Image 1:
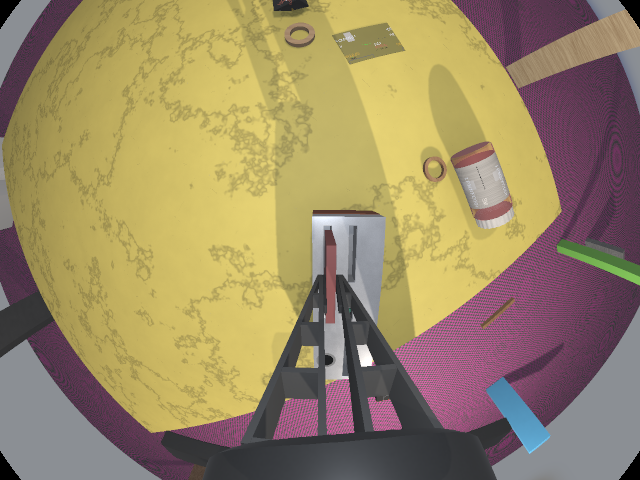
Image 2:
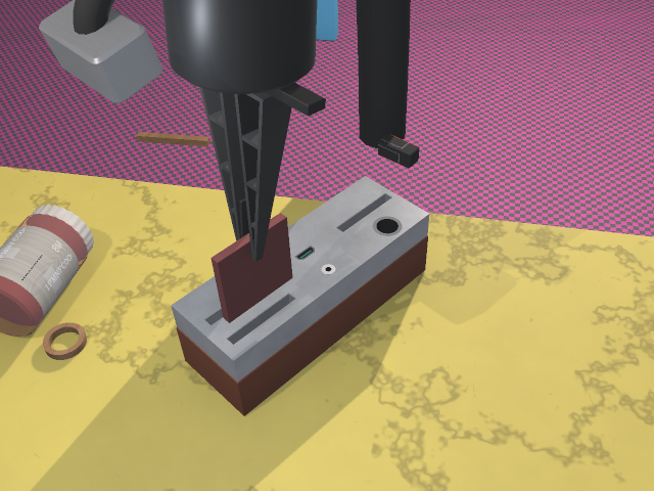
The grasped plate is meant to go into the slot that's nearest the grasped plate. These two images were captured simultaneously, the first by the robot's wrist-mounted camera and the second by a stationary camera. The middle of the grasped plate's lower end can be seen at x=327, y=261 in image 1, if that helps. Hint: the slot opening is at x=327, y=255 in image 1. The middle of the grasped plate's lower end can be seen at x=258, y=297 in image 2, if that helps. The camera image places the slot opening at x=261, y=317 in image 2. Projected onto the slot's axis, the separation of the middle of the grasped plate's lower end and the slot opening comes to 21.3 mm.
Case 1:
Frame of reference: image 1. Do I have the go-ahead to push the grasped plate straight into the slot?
Yes. It's lined up and straight, so guide it straight in.

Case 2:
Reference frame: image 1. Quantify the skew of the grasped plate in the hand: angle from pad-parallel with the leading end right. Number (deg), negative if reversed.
0
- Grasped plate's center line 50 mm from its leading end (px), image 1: x=330, y=283
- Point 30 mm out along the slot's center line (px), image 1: x=328, y=264
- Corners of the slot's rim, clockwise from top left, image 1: x=323, y=225, x=331, y=225, x=330, y=282, x=323, y=282
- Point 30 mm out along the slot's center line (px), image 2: x=257, y=288
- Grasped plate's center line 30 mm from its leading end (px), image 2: x=254, y=266
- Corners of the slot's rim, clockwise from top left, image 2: x=226, y=338, x=288, y=293, x=295, y=298, x=233, y=344
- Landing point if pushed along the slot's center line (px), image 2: x=261, y=318
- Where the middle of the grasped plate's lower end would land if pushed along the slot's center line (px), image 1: x=327, y=255
